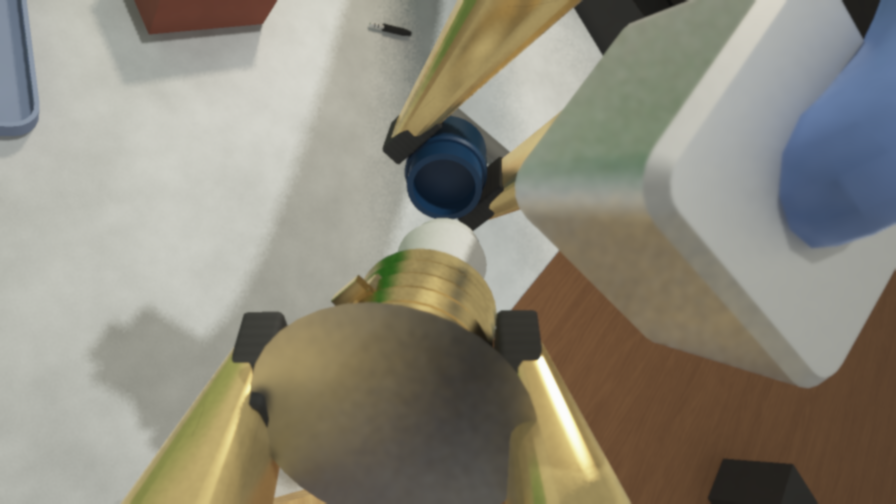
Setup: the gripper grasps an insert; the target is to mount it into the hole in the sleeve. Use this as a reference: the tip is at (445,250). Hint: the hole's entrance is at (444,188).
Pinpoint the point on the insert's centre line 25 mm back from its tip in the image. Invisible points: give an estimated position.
(427,306)

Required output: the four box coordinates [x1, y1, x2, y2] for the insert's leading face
[411, 218, 480, 280]

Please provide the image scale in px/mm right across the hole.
3.5

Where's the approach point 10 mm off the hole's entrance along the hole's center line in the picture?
(442,206)

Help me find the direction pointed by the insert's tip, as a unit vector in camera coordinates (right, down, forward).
[0.14, -0.45, 0.88]

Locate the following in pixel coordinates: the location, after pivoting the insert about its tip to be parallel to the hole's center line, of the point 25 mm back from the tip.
(439,320)

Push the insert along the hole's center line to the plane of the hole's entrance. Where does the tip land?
(450,187)

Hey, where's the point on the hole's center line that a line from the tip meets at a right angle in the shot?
(437,251)

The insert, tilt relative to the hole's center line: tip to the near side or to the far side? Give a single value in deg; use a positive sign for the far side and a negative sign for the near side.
+7

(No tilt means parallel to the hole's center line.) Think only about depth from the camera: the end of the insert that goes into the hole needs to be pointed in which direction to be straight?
Toward the camera

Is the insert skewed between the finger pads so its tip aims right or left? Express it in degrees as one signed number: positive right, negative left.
+8

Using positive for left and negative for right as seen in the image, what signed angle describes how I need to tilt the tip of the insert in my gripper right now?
6°

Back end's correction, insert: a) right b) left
a
